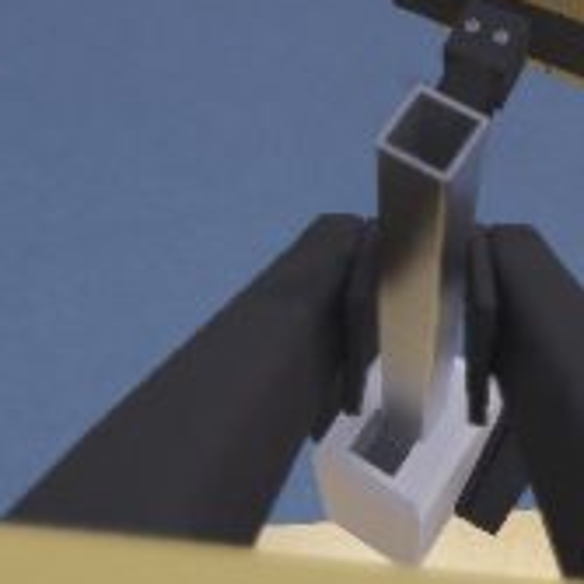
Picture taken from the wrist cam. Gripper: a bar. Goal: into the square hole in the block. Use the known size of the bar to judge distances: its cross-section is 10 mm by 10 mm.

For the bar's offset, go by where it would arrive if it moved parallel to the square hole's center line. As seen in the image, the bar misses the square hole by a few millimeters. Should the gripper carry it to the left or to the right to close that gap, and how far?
To the left, 5.8 mm
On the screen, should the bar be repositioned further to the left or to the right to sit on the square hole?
It should be repositioned further to the left.
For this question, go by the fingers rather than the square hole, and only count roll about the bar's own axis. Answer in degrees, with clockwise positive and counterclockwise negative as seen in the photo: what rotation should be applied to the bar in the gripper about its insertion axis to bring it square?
-28°
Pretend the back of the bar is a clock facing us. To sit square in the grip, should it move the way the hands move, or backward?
It should move backward, 28°.
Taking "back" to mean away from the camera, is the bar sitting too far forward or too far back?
too far back
